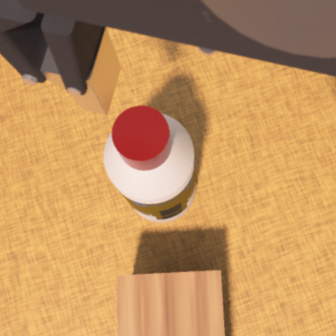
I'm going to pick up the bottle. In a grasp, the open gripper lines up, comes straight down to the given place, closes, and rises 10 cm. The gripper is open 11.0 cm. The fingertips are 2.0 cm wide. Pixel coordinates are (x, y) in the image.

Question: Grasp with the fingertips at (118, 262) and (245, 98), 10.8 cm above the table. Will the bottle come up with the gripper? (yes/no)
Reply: no
